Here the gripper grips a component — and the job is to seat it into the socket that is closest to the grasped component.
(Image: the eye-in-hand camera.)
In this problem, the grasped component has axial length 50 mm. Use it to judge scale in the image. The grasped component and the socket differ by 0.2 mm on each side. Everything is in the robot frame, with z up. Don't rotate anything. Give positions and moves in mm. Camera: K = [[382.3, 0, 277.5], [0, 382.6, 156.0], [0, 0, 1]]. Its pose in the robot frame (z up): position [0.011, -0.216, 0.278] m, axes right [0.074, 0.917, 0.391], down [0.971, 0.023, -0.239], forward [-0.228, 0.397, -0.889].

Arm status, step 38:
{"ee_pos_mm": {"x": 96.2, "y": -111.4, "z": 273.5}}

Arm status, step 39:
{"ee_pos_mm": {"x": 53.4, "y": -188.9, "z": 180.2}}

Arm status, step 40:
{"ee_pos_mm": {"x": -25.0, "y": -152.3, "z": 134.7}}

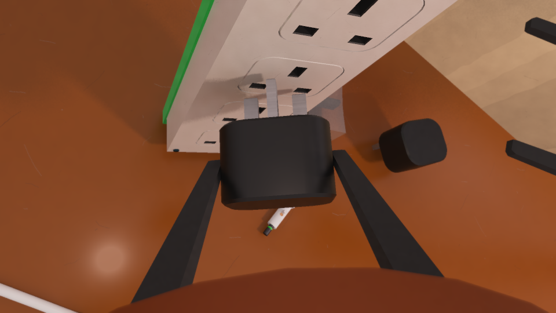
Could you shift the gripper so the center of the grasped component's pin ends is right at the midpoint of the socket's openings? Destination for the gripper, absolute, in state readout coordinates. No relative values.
{"x": -28.4, "y": -145.8, "z": 138.7}

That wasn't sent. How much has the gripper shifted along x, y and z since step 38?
{"x": -121.2, "y": -40.9, "z": -138.8}
